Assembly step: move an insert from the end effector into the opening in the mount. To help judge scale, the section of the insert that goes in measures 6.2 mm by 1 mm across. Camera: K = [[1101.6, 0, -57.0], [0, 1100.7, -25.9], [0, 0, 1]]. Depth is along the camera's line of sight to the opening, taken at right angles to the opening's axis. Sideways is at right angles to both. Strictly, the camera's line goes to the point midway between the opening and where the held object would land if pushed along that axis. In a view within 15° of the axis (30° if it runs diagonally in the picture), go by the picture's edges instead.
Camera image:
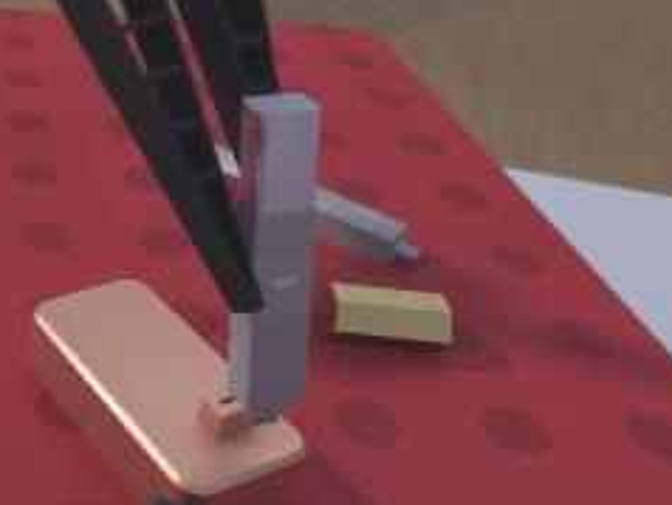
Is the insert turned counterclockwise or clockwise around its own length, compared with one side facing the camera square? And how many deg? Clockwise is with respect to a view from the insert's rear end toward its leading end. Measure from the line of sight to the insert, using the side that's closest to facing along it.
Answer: Hard to tell from this view: probably between 24 degrees counterclockwise and 60 degrees counterclockwise. I'd look again from closer, or from another side.
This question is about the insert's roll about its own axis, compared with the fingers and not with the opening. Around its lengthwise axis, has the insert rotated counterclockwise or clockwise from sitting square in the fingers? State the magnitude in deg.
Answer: Unclear from this view: probably between 57 degrees clockwise and 21 degrees clockwise. A closer look or another angle would help.
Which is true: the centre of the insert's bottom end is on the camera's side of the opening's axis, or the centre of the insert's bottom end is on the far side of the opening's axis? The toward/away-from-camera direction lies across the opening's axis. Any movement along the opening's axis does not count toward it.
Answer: Camera's side
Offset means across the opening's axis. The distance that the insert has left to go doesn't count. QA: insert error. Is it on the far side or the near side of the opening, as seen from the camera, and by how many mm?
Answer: Near side, 6 mm
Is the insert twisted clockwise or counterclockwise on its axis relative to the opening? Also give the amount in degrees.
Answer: Can't tell exactly from this view: somewhere between 42 degrees clockwise and 7 degrees clockwise. A closer look or another angle would help.
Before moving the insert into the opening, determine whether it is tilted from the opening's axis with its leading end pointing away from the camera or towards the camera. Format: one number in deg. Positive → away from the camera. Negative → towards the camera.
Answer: -3
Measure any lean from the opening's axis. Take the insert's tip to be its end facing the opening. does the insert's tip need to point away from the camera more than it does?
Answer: yes
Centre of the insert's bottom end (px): x=263, y=423
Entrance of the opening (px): x=232, y=398
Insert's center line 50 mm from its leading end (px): x=275, y=208
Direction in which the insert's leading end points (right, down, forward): [0.03, 0.97, 0.26]
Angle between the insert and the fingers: 25 degrees
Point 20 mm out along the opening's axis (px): x=246, y=323
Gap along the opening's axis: 1 mm
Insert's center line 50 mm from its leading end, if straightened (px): x=304, y=221
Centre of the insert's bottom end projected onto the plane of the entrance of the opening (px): x=262, y=427
